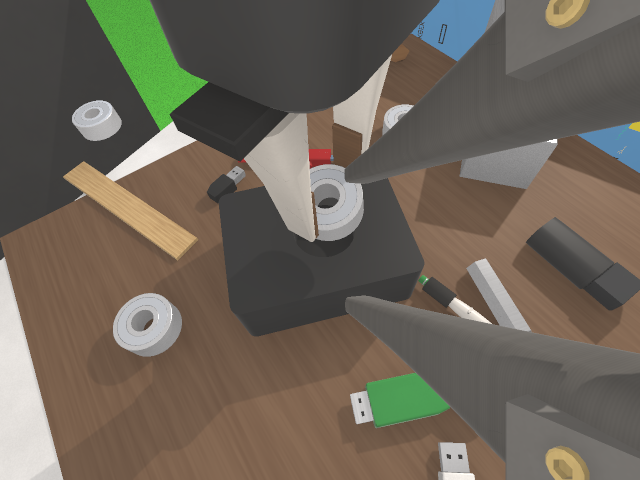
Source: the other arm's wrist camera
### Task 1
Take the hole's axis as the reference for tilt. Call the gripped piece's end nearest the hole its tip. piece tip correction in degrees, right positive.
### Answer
-5.6

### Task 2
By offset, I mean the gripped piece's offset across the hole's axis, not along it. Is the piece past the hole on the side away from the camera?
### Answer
No

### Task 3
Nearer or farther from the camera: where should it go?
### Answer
farther

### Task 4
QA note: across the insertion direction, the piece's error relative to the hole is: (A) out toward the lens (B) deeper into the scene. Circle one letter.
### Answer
A

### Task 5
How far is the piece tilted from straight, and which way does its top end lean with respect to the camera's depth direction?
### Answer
11.2 degrees, top end toward the camera

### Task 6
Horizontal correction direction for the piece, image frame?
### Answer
left

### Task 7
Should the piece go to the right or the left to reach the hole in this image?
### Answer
The left

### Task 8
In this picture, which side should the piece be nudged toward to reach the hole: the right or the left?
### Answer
It should be nudged toward the left.
